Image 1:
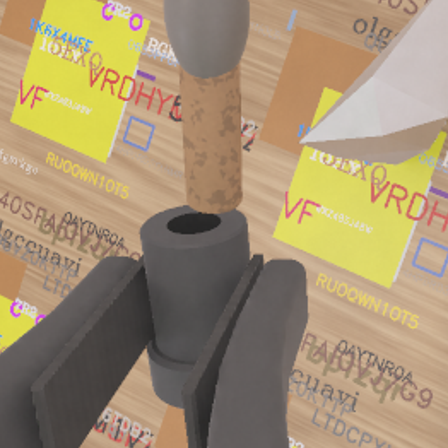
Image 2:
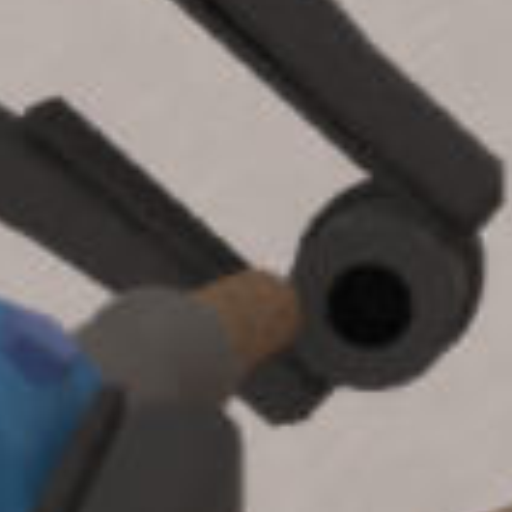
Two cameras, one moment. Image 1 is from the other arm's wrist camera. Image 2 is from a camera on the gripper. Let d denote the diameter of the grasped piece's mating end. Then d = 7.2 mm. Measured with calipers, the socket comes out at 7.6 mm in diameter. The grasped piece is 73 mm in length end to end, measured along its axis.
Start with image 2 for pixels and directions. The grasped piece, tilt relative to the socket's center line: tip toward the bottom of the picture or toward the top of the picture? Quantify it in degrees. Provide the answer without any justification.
0°
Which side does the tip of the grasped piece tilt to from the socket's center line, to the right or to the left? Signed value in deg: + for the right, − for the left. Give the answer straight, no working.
8
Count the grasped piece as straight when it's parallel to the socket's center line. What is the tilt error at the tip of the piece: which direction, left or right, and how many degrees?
Right, 8°
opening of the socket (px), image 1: (194,223)
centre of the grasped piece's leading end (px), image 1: (214,200)
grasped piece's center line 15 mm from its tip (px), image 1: (210,95)
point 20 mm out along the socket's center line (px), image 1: (177,87)
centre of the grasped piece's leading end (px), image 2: (259,311)
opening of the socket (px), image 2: (369,306)
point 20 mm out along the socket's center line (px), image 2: (345,343)
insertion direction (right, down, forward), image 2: [0.02, -0.18, 0.98]
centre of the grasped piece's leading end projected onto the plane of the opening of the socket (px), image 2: (270,300)
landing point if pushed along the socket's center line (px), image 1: (219,243)
